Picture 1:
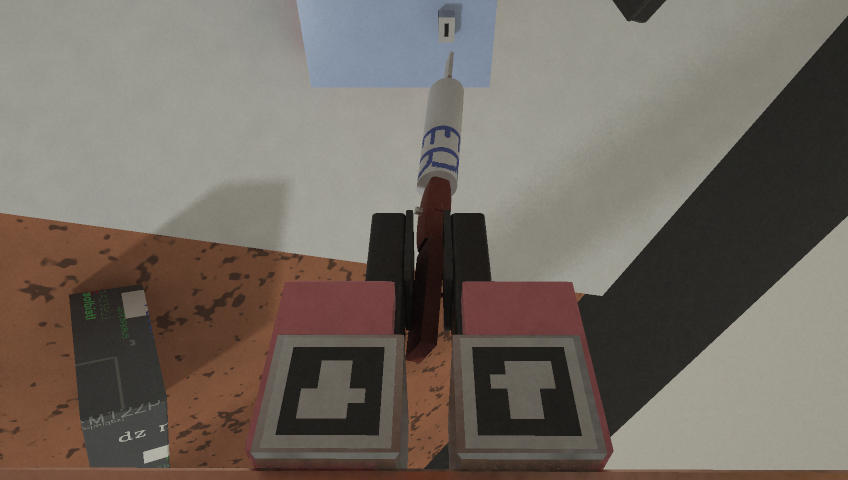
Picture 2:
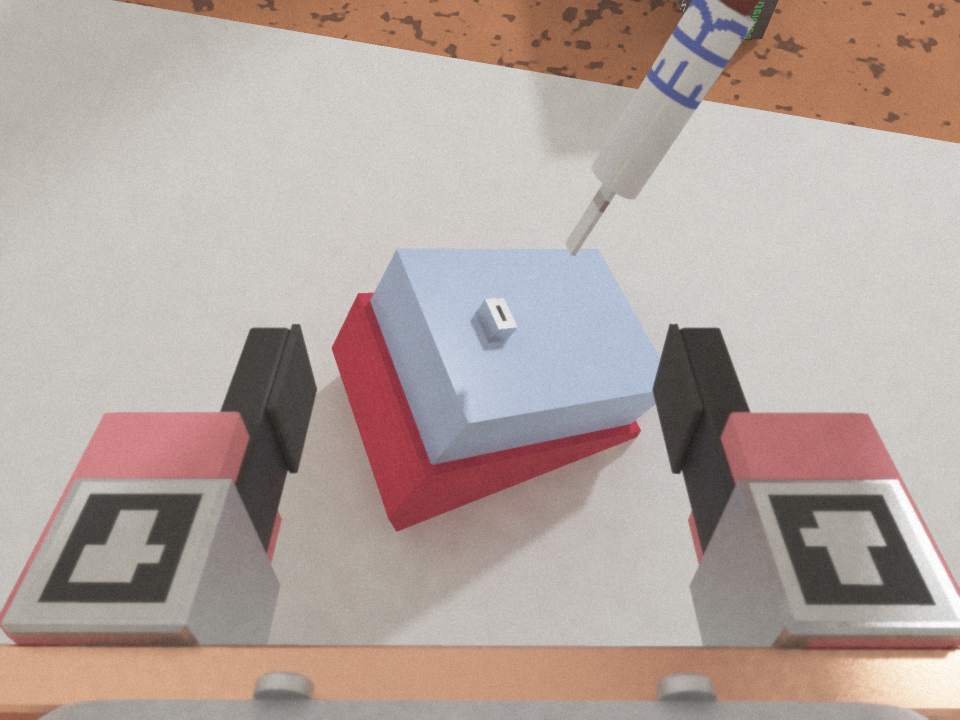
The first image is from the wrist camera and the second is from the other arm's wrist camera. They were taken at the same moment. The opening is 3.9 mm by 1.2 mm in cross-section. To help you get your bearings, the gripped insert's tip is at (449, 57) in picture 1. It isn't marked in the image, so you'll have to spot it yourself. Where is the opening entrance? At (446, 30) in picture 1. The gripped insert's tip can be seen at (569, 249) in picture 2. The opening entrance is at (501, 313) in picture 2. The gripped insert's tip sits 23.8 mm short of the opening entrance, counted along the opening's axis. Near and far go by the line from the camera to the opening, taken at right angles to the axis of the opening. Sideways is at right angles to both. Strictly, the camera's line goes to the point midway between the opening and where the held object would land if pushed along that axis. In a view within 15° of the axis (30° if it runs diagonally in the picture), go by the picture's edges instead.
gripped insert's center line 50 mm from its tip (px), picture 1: (434, 213)
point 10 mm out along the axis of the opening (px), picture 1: (447, 45)
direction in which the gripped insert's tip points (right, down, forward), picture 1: [0.09, -0.82, 0.56]
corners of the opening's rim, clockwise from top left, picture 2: (495, 305), (500, 305), (507, 320), (502, 321)
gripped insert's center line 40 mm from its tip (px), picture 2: (714, 25)
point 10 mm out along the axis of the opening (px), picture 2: (524, 282)
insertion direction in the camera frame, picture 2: [-0.43, 0.54, 0.73]
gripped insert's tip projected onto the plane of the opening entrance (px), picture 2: (507, 327)
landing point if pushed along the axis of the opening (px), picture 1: (447, 17)
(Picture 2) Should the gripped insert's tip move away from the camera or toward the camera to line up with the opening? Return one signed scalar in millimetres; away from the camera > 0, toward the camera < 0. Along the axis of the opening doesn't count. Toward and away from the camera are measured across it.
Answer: +2
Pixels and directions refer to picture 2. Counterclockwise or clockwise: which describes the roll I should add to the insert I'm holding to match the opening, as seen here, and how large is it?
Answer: Counterclockwise, 19.0°.
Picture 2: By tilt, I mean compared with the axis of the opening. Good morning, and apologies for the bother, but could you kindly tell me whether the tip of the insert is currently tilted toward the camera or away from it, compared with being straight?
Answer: Toward
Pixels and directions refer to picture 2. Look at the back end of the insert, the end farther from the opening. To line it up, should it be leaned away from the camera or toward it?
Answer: Toward it
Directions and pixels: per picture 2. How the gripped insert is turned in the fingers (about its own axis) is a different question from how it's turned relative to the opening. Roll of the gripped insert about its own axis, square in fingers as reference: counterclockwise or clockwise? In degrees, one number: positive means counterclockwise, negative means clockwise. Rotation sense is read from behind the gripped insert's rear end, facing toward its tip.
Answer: -18.6
